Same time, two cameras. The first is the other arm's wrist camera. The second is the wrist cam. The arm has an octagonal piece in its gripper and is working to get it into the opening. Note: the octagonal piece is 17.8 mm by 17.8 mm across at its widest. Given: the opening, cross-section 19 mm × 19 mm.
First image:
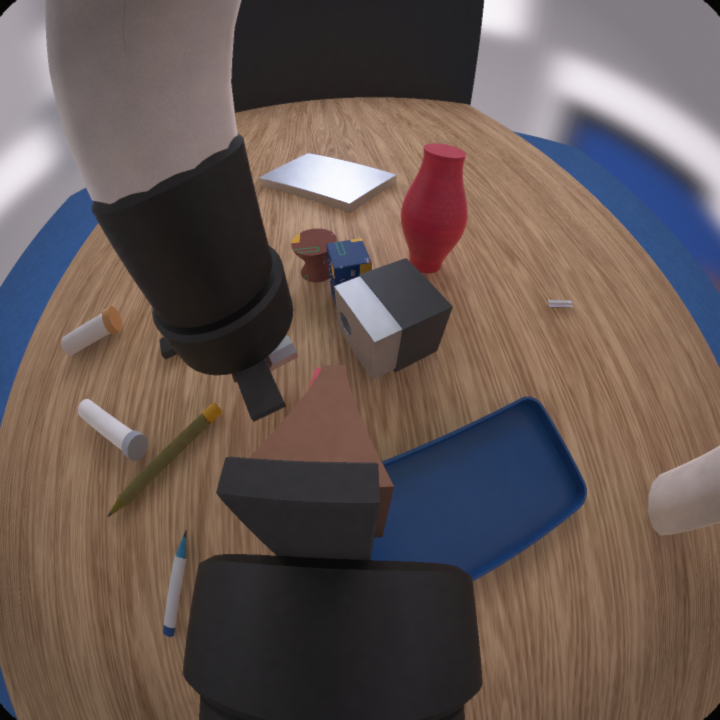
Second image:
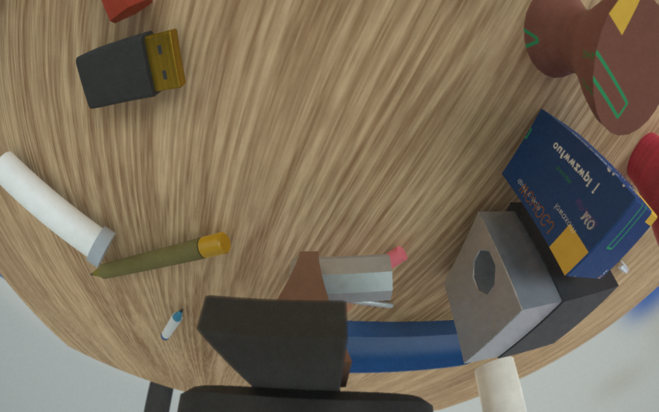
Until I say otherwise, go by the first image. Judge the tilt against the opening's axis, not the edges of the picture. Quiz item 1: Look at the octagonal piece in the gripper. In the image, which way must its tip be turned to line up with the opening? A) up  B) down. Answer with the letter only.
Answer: B
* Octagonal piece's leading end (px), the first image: (292, 346)
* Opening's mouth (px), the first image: (345, 324)
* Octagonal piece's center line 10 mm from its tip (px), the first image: (281, 352)
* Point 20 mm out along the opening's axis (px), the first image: (322, 334)
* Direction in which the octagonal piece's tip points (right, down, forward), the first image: [0.84, -0.46, 0.28]
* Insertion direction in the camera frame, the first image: [0.87, -0.42, 0.25]
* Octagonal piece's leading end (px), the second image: (388, 276)
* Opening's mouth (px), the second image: (483, 272)
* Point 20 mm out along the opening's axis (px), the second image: (443, 275)
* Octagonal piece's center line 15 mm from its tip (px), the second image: (351, 278)
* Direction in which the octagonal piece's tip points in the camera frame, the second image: [1.00, -0.05, -0.04]
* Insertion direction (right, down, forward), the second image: [1.00, 0.00, 0.00]
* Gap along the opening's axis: 44.3 mm
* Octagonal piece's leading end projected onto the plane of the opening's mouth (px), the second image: (484, 270)
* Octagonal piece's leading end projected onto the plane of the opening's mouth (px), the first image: (344, 323)
